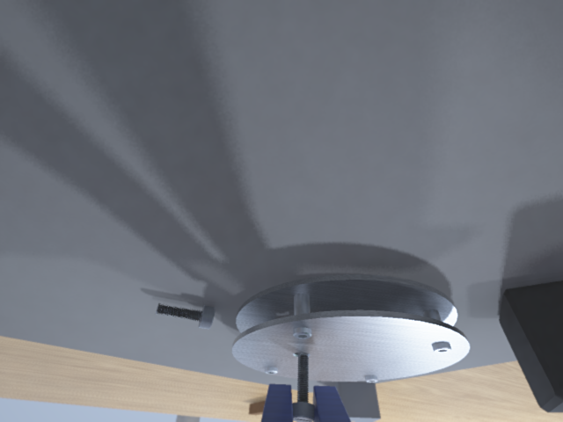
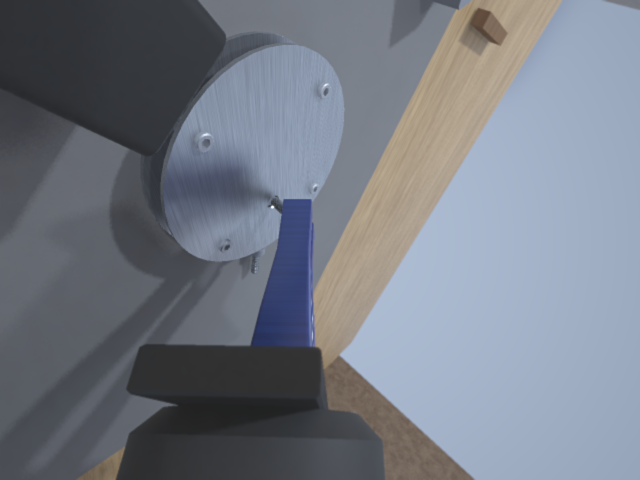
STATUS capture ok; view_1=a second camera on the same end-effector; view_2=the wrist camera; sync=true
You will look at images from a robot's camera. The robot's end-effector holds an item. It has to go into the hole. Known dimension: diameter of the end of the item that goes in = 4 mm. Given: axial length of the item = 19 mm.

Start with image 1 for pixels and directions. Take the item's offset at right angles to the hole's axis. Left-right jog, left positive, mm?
1 mm
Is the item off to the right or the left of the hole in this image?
The right
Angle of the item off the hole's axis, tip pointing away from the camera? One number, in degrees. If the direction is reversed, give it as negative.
6.6
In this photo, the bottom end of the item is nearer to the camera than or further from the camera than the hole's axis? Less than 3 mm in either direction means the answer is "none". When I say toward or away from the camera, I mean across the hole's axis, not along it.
none
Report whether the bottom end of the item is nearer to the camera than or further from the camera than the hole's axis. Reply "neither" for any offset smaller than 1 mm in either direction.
neither
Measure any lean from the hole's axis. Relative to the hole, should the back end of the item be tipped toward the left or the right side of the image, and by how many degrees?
Toward the right side, 1.8 degrees
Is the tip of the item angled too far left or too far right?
Too far right
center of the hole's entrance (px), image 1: (301, 354)
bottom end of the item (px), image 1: (303, 356)
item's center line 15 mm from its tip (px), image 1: (302, 404)
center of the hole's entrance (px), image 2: (273, 202)
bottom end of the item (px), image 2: (274, 200)
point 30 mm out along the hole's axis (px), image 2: (327, 243)
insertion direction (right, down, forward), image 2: [-0.74, -0.56, 0.38]
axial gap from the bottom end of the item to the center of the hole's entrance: 0 mm
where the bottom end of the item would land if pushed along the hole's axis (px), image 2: (273, 200)
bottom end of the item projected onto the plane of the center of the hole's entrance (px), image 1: (303, 355)
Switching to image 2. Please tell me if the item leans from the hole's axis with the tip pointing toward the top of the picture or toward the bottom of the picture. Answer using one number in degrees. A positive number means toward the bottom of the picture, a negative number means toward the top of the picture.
-6.8
